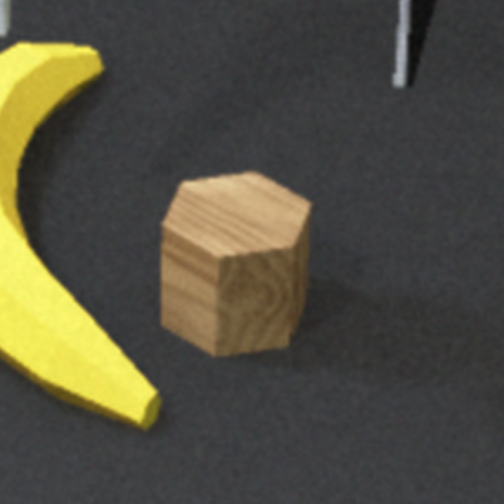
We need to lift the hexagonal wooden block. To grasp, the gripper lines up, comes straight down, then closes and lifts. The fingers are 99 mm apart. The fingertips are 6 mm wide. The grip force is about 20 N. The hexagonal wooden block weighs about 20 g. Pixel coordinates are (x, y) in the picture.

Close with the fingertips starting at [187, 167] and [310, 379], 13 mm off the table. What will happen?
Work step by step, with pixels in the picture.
Way in: clear.
The fingers overlap it by 19 mm from their tips.
Width at the pads: 34 mm
Once gripped, the pads press on it head-on.
Weight: about 20 g
Center of mass: [235, 264], 3 mm horizontally from the middle of where it's gripped
The pads can hold that.
Answer: It's held firmly, and lifts cleanly.
